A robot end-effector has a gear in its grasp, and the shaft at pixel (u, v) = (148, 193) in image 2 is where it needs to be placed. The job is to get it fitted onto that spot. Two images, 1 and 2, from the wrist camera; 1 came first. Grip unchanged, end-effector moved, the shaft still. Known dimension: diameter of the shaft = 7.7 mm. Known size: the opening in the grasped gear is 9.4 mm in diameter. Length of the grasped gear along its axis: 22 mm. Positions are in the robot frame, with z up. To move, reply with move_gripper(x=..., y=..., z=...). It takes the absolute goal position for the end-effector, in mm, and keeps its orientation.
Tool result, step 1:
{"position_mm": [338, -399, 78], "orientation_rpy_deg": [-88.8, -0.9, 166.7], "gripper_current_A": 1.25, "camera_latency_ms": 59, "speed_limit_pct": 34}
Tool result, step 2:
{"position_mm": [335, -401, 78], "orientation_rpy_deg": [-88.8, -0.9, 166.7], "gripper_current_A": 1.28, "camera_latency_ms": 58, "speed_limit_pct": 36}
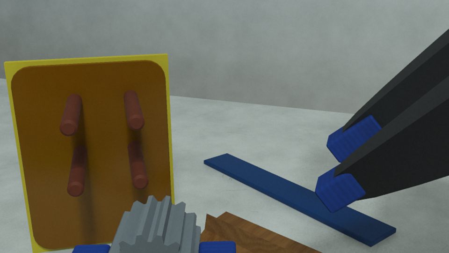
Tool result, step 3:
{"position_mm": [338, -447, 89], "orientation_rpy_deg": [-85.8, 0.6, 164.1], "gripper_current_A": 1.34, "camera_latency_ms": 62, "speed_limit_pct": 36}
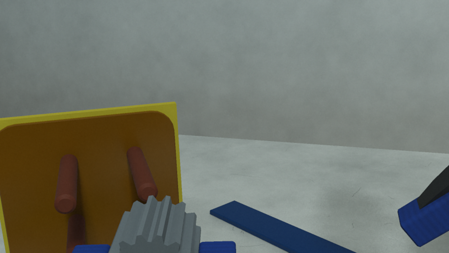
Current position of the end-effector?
[338, -447, 89]

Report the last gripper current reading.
1.34 A

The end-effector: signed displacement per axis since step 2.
[3, -46, 11]
